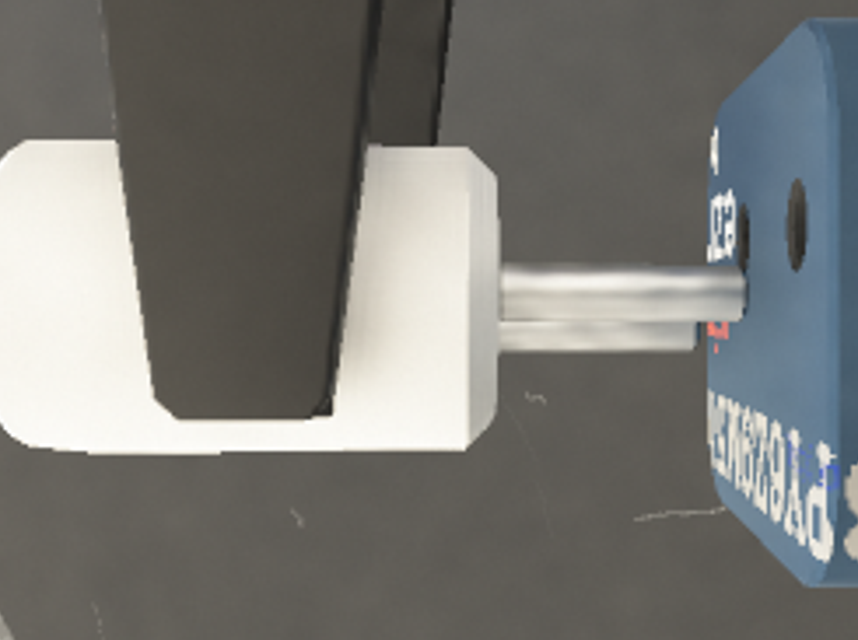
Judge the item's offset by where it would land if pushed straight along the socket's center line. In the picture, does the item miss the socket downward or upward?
It misses downward in the picture.
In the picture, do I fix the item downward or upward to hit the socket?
Fix it upward in the picture.
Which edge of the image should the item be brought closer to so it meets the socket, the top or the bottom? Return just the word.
top
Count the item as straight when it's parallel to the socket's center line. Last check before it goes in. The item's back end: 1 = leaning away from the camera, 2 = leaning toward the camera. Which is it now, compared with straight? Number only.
2
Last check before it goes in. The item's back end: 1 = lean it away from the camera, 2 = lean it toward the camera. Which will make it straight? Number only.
1
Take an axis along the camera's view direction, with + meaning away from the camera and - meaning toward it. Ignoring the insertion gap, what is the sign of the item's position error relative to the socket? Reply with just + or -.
+
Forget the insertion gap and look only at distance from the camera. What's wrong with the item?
Too far from the camera.
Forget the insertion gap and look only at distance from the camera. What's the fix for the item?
Move it toward the camera.
